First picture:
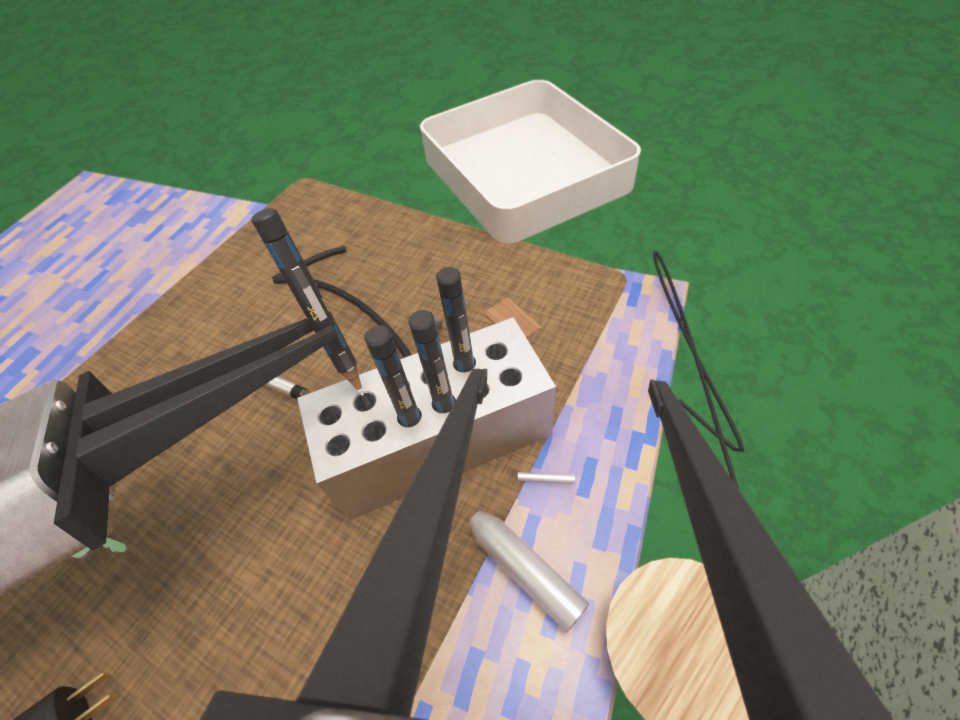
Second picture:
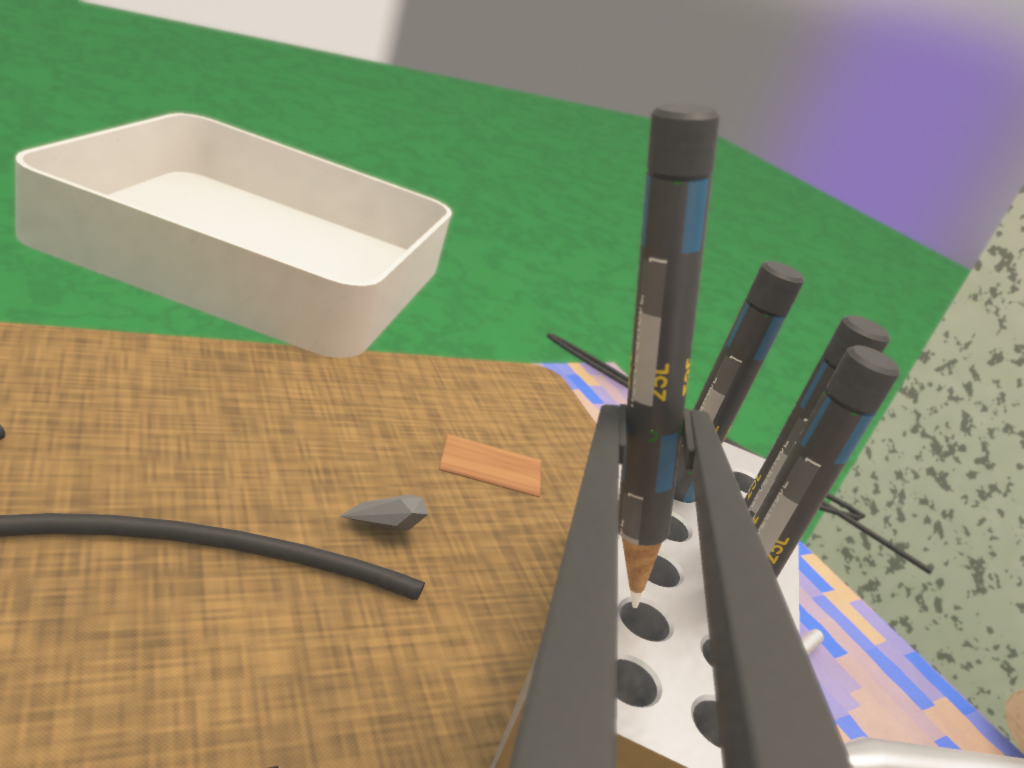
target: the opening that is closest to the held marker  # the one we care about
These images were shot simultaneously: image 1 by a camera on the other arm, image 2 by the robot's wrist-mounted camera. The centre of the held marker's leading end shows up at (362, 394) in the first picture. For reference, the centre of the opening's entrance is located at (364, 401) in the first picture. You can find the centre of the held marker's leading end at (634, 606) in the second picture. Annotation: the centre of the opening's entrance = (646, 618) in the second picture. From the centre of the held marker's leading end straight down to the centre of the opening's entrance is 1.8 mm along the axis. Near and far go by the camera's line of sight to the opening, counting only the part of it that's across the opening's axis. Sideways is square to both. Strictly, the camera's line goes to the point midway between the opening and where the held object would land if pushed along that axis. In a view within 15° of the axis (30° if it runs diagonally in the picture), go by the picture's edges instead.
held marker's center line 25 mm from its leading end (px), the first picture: (345, 364)
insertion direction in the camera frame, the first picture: [0.08, 0.58, 0.81]
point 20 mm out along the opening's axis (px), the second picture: (676, 558)
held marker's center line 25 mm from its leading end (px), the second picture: (643, 524)
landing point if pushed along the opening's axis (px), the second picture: (632, 611)
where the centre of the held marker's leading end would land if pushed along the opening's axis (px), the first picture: (363, 396)
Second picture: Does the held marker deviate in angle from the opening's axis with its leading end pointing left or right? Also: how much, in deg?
right, 15°
